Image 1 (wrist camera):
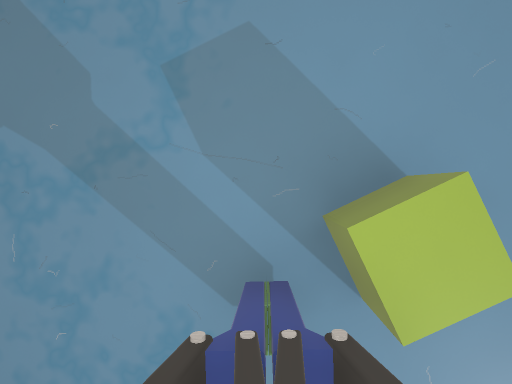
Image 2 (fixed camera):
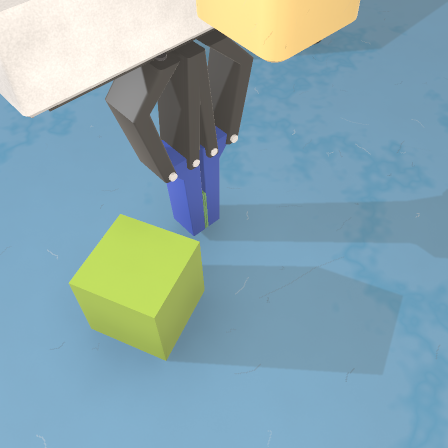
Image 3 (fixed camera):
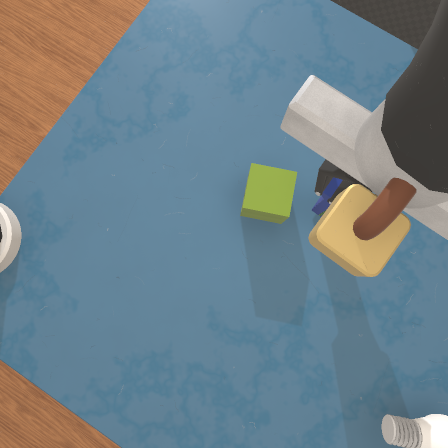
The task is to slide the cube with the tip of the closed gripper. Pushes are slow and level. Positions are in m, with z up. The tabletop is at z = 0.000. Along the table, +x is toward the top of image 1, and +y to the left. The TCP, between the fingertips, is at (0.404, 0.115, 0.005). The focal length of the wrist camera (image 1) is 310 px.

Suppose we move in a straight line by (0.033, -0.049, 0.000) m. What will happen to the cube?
It slides, and turns clockwise by about 25° (seen from above).
